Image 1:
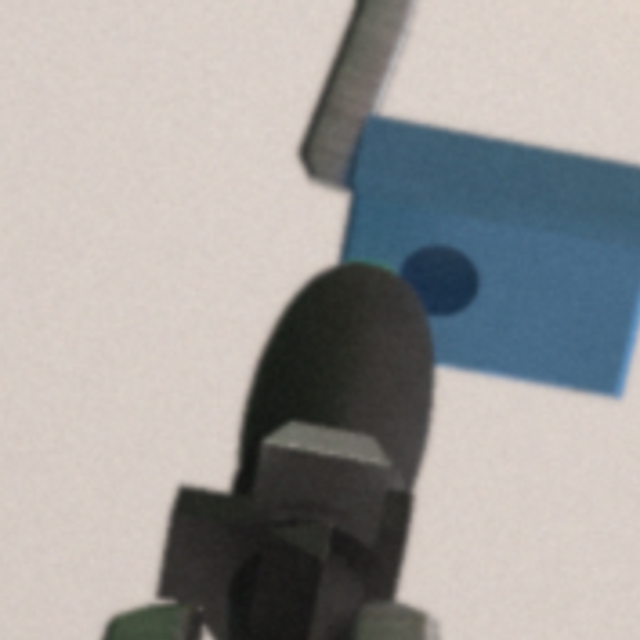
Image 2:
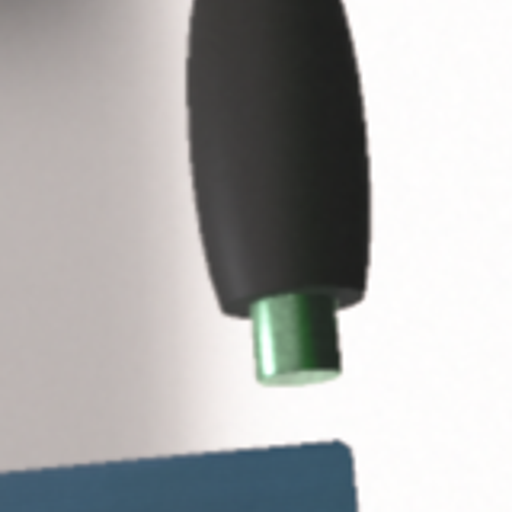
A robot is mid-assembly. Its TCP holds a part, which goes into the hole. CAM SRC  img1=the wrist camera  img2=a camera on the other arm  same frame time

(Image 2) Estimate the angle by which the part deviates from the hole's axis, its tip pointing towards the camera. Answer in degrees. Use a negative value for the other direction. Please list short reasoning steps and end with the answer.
Tip at [299, 379]
30 mm back along its center line: [269, 35]
If it were straight, that would be at [266, 41]
The difference has a component of 5.5 px nearer to the camera
At about 4.39 px/mm, that's 5.5 / 4.39 = 1.3 mm
Its rear end leans asin(1.3 / 30) = 2° that way, so its tip points further from the camera
Final answer: -2
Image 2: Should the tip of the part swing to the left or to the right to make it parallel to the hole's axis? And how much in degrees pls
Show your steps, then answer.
Tip at [299, 379]
30 mm back along its center line: [269, 35]
If it were straight, that would be at [266, 41]
The difference has a component of 3.3 px to the right
At about 11.53 px/mm, that's 3.3 / 11.53 = 0.3 mm
Its rear end leans asin(0.3 / 30) = 1° that way, so its tip points to the left
Final answer: 1° right
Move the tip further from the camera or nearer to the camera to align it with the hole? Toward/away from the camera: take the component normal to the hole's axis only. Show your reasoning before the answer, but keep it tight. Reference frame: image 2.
Image 2: tip at [299, 379], hole at [225, 466]
Image 1: tip at [365, 291], hole at [438, 281]
Let g be the gap along the axis, d the offset away from image 2's camera, and s the offset to the right in image 2
s ≈ 6.6 mm
In image 2 it looks 6.4 mm out along the axis: 0.98 g - 0.18 d = 6.4
In image 1 it looks 1.8 mm out along the axis: 0.49 g + 0.87 d - 0.08 s = 1.8
Solving: g = 6.4 mm, d = -0.9 mm
Final answer: Further
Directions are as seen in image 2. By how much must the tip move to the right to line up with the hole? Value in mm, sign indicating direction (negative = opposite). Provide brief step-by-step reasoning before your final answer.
Tip at [299, 379], hole at [225, 466]
Gap along the axis ≈ 6.3 mm
Pushed straight in, it lands at [307, 456]
Its miss has a component of 82.4 px to the right
Scale that way ≈ 12.46 px/mm
Offset = 82.4 / 12.46 = 6.6 mm
Final answer: -6.6
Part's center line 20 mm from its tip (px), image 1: [341, 402]
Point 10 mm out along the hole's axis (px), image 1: [431, 335]
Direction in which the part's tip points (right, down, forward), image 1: [-0.01, -0.32, 0.95]
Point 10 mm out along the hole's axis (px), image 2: [215, 345]
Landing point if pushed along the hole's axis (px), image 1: [372, 258]
